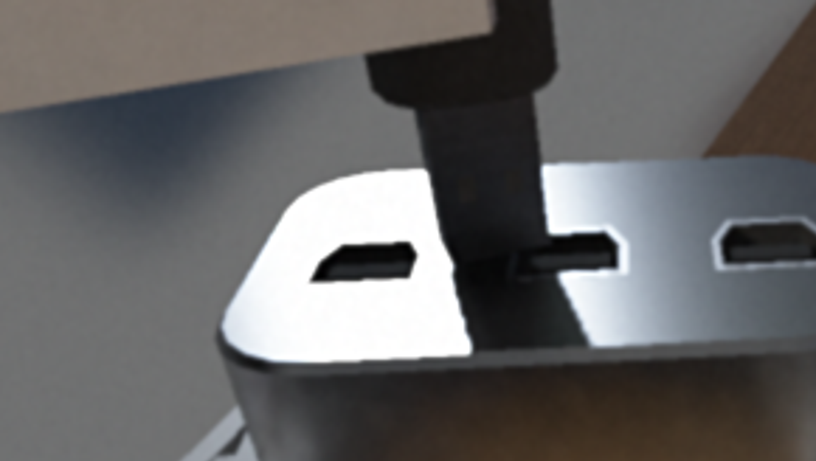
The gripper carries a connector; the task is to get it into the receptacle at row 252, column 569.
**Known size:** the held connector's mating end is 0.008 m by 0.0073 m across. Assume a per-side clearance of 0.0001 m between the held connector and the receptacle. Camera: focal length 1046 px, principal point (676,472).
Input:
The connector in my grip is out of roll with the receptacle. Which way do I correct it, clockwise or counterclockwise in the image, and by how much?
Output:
Clockwise, by 19°.
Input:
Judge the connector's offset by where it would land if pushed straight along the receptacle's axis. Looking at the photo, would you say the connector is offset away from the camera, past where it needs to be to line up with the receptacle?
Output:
Yes
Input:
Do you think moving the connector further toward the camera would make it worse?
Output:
No
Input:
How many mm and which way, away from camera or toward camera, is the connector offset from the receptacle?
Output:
1.4 mm away from the camera.
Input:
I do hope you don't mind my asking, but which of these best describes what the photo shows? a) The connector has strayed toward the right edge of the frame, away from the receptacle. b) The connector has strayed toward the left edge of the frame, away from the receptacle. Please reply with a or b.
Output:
b
